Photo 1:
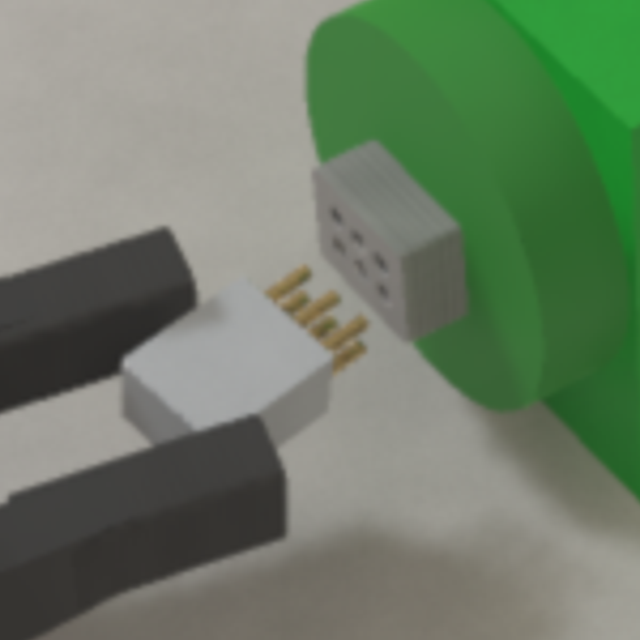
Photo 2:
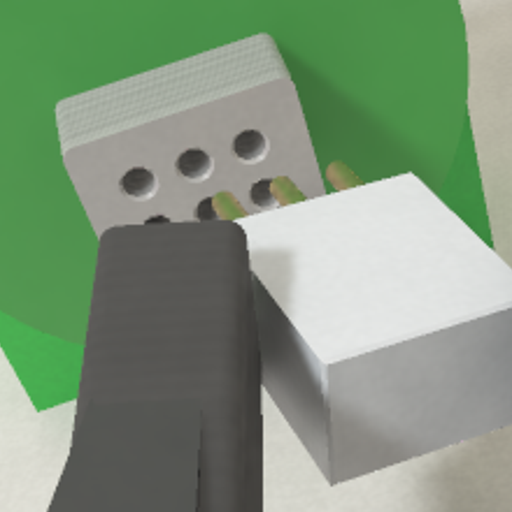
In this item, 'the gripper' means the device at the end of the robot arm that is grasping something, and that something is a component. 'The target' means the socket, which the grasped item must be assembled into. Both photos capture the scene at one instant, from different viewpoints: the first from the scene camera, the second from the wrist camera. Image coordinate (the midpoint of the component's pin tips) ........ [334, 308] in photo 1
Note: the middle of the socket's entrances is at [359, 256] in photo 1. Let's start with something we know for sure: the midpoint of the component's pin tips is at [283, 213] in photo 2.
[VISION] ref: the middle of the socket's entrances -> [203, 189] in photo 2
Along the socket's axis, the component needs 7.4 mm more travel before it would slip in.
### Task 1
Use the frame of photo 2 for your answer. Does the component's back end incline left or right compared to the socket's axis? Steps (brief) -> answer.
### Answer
Tip at [283, 213]
20 mm back along its center line: [385, 335]
If it were straight, that would be at [337, 354]
The difference has a component of 51.7 px right
At about 13.57 px/mm, that's 51.7 / 13.57 = 3.8 mm
Its back end leans asin(3.8 / 20) = 11° that way, so its tip points left
Answer: Right
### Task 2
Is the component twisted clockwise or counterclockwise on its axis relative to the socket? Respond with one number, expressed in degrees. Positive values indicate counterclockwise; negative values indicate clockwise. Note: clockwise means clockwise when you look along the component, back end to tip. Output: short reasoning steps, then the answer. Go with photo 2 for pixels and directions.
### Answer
Across its tip, its midline runs from [219, 230] to [345, 196]
Matched to the socket, that would run from [221, 241] to [343, 185]
So it's rolled about 11° clockwise
Answer: -11
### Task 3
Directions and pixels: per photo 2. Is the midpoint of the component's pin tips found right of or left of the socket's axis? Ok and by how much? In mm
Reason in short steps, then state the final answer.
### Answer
Tip at [283, 213], socket at [203, 189]
Gap along the axis ≈ 7.4 mm
Pushed straight in, it lands at [266, 169]
Its miss has a component of 66.0 px right
Scale that way ≈ 11.33 px/mm
Offset = 66.0 / 11.33 = 5.8 mm
Answer: Right, 5.8 mm
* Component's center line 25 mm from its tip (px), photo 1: [183, 417]
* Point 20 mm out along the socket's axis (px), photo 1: [222, 324]
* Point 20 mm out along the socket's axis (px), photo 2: [243, 320]
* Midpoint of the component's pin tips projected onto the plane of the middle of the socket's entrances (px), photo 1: [385, 283]
